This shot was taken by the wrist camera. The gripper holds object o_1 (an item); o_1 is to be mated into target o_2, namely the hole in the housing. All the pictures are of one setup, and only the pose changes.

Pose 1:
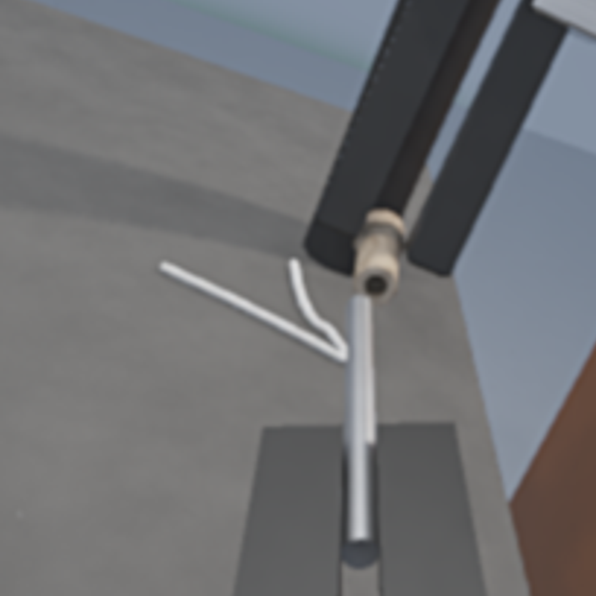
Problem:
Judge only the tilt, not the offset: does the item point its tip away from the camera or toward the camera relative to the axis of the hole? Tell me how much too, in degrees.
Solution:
toward, 4 degrees
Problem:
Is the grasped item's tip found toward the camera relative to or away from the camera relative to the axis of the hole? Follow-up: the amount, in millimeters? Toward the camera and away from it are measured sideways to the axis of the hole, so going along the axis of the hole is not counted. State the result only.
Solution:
away, 1.8 mm
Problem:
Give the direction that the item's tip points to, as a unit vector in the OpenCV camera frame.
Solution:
[-0.06, -0.30, 0.95]

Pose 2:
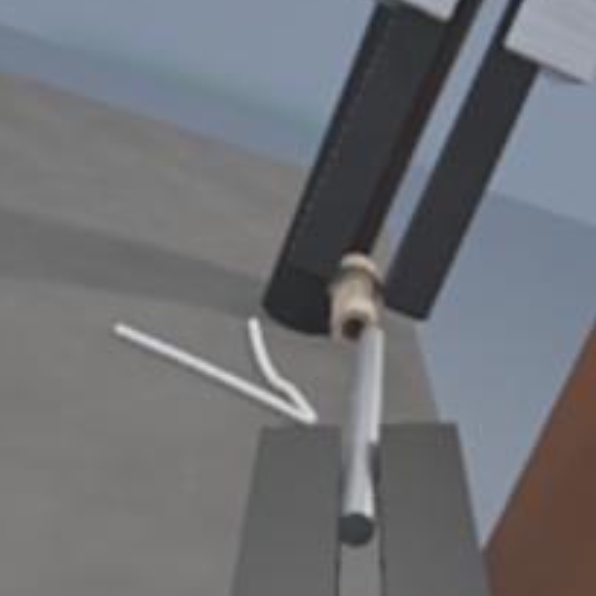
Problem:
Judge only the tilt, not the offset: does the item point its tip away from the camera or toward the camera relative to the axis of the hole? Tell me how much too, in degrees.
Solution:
0 degrees
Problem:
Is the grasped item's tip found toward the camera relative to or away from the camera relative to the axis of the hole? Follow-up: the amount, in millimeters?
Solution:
away, 1.3 mm
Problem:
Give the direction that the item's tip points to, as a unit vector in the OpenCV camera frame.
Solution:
[-0.02, -0.14, 0.99]

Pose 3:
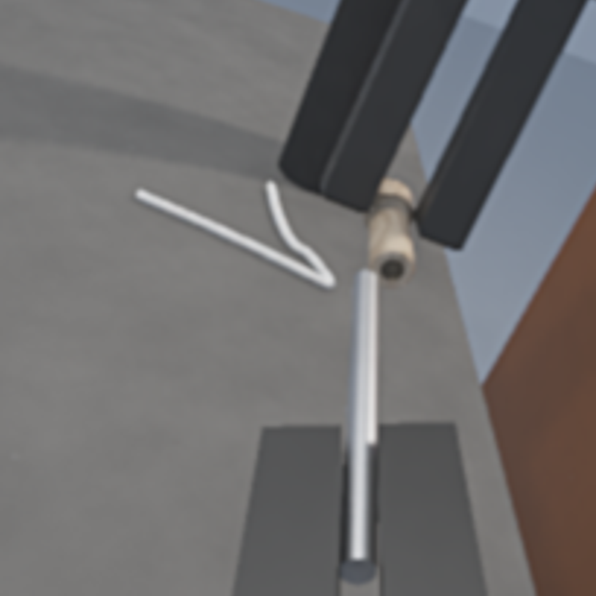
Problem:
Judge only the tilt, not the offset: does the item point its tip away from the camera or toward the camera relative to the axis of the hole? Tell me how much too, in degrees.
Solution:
toward, 5 degrees
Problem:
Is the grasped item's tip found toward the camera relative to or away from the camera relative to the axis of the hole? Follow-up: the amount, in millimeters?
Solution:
toward, 0.9 mm
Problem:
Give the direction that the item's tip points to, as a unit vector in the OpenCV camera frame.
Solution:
[-0.04, -0.42, 0.91]

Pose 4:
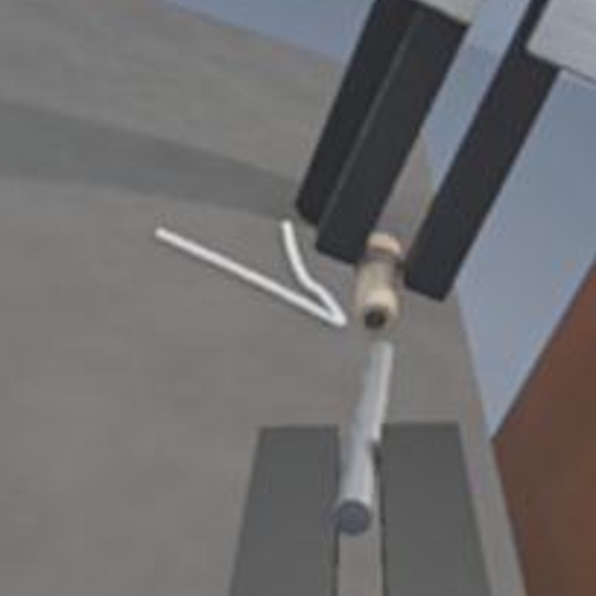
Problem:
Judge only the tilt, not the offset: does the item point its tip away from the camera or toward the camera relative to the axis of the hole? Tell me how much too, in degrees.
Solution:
away, 14 degrees
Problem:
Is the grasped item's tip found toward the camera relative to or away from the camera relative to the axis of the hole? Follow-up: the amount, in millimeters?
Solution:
toward, 1.2 mm
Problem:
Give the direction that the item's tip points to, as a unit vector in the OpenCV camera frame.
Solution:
[0.02, -0.07, 1.00]

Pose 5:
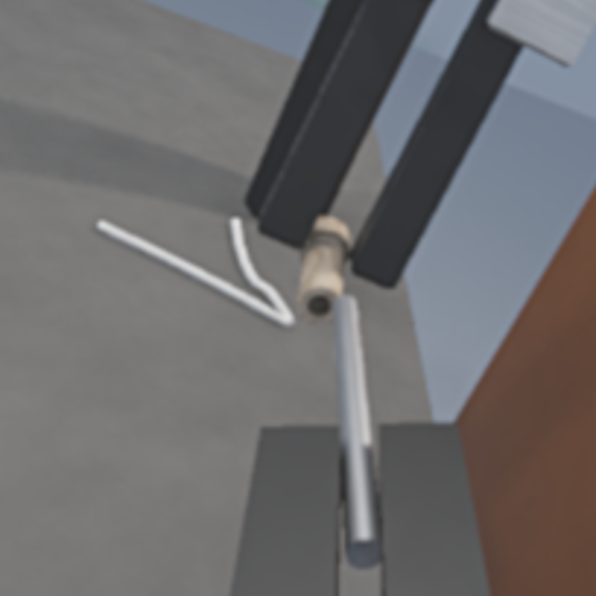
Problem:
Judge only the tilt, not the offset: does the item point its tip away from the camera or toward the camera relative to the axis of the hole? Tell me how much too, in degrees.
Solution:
0 degrees
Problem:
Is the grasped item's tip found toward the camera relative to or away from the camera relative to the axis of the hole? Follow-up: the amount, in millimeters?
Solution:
toward, 3.5 mm
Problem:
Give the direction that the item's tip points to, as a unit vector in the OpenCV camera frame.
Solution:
[-0.12, -0.30, 0.95]

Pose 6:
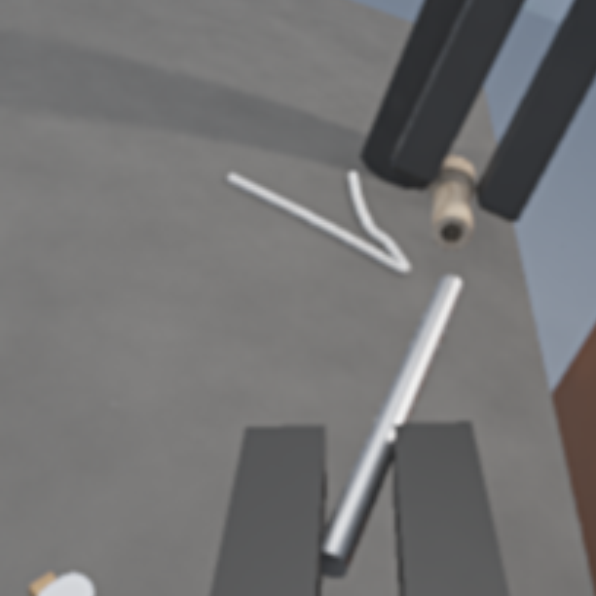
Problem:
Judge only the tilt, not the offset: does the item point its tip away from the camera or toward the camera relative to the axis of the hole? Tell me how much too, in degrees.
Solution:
toward, 5 degrees
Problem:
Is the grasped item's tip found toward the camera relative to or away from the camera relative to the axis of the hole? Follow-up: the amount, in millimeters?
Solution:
toward, 1.8 mm
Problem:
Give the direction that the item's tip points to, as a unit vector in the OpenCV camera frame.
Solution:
[0.27, -0.40, 0.87]

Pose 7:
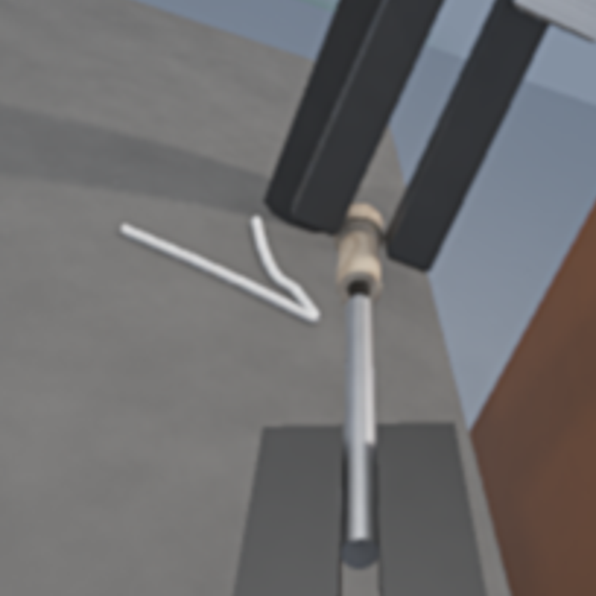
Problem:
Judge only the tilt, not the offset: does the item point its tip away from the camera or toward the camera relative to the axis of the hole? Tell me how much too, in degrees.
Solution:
0 degrees
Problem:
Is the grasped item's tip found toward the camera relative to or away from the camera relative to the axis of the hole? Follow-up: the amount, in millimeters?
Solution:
0.0 mm
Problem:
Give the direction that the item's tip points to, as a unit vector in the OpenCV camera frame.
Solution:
[-0.06, -0.30, 0.95]
